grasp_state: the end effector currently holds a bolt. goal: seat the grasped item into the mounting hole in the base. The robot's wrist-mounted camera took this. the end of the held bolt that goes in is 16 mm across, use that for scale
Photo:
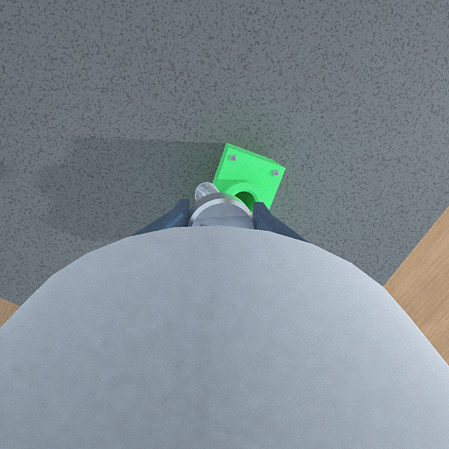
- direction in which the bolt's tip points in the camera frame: [-0.13, -0.28, 0.95]
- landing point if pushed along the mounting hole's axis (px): (206, 191)
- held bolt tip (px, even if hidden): (206, 193)

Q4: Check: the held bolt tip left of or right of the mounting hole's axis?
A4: left

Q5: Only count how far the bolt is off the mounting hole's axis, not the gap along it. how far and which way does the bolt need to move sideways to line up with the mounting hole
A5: 25 mm right
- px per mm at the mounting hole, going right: 1.4
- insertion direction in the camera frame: [-0.02, -0.28, 0.96]

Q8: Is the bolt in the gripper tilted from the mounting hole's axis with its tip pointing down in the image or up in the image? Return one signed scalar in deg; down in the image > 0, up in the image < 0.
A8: -1

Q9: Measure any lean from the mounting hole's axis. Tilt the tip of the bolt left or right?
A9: Right
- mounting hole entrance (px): (243, 203)

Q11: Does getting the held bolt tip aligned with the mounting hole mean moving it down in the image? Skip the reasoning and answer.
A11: yes

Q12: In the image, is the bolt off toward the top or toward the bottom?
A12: Top
